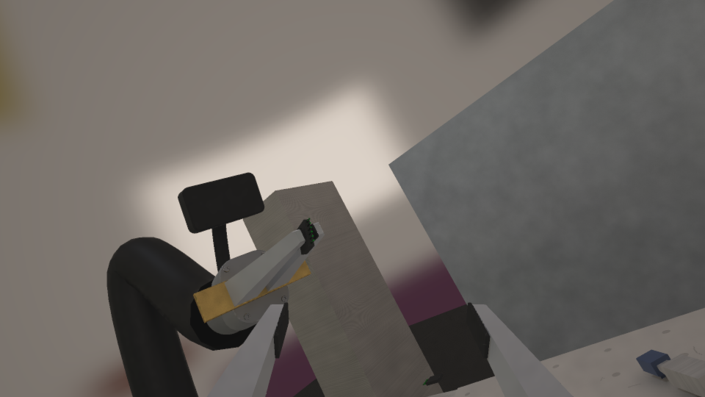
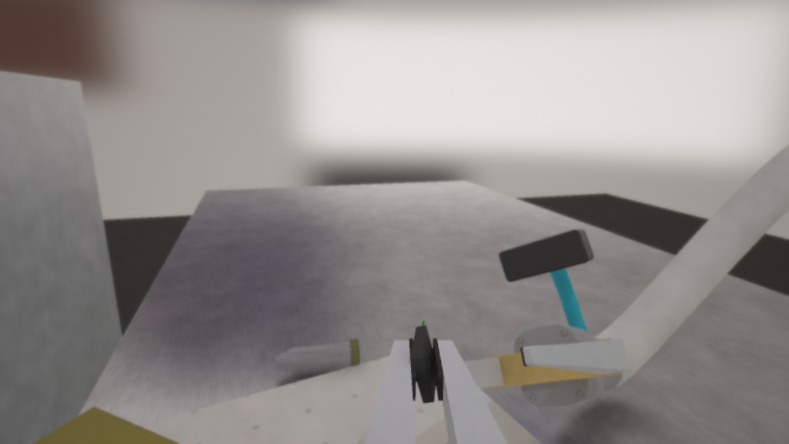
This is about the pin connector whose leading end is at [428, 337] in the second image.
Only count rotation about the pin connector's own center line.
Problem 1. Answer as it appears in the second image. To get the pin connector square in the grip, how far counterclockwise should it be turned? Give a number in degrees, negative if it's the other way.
-15
